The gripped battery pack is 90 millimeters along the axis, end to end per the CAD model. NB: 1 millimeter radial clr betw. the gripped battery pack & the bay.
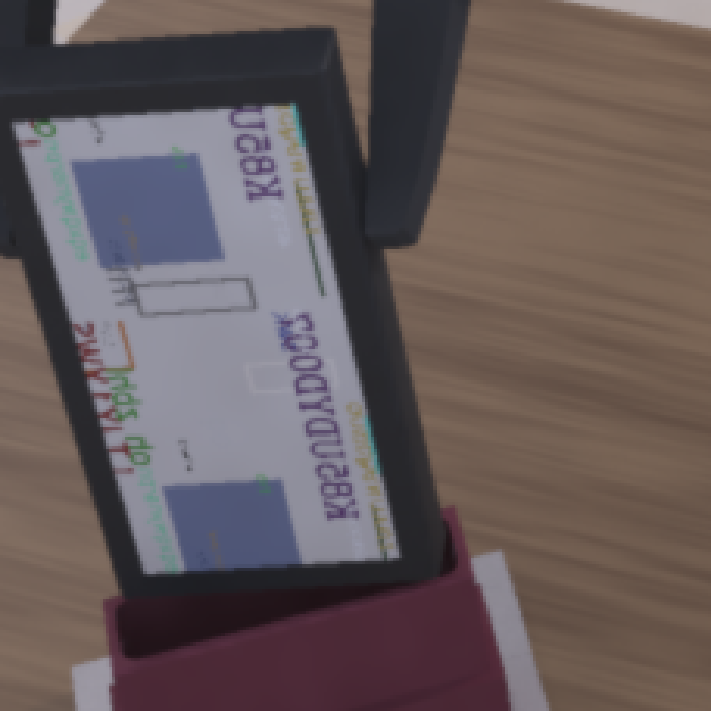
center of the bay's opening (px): (288, 586)
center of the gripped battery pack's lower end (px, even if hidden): (284, 565)
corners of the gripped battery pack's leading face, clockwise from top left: (135, 551), (444, 532), (436, 579), (122, 598)
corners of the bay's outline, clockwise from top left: (113, 602), (446, 513), (462, 570), (122, 663)
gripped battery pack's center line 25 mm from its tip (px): (250, 435)
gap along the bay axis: 1 mm
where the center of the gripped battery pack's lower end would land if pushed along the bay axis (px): (285, 570)
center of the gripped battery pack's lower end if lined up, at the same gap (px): (287, 581)
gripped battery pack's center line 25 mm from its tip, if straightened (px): (257, 433)
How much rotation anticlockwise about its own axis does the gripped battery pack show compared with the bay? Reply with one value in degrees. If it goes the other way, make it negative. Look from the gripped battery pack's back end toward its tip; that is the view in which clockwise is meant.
-18
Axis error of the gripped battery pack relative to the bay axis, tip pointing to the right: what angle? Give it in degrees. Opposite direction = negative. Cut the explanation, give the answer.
2
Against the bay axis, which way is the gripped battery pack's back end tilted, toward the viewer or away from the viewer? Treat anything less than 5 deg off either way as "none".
none
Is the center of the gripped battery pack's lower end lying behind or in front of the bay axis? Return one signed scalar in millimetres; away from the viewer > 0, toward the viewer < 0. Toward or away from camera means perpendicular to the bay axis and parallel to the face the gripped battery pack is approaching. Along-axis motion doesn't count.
3
